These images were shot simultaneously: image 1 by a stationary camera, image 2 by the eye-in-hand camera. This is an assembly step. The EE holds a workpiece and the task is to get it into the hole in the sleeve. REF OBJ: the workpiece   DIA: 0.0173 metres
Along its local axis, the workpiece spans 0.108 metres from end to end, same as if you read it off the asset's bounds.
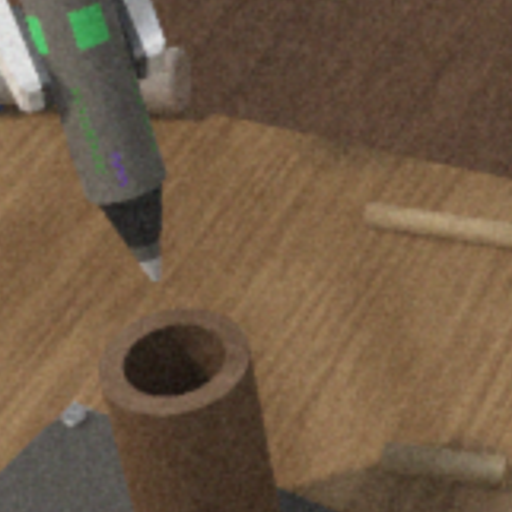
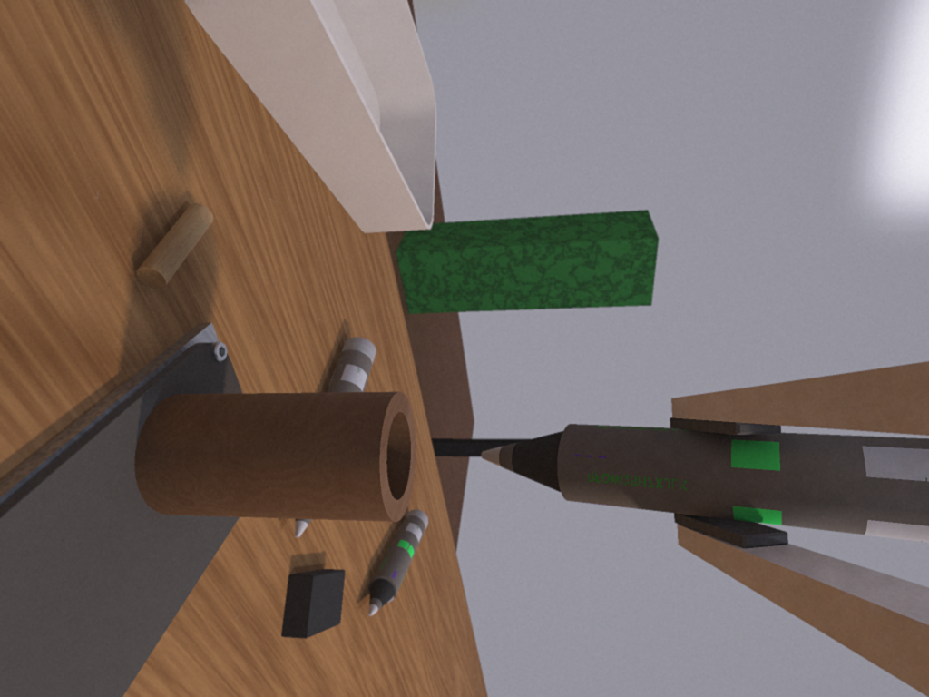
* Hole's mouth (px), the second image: (399,455)
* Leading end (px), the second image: (482,455)
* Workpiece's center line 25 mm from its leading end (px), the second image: (580,462)

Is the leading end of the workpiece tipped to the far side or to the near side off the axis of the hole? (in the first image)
Near side

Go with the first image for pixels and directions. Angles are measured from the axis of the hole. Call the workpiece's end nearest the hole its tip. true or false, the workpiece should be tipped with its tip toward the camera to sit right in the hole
false
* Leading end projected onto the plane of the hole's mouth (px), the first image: (172,351)

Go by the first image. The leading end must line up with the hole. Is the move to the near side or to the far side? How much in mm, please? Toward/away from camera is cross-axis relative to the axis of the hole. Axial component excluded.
2.6 mm to the near side

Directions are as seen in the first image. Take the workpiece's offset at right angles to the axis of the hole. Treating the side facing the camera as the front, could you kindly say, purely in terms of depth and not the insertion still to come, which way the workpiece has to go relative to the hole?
Toward the front
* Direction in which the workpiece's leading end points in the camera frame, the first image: [0.19, 0.91, 0.37]
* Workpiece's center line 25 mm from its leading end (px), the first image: (123,175)
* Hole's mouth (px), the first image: (174,359)
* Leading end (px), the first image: (156,279)
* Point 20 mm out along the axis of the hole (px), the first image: (159,294)
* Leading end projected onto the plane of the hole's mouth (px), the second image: (397,454)

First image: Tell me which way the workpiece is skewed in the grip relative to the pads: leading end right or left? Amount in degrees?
1.5° right
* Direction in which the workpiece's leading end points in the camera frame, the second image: [-0.87, 0.03, 0.49]

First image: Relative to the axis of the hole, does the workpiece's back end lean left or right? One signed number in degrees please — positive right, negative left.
-4.6

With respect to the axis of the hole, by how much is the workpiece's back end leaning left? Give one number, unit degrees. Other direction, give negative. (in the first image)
4.6
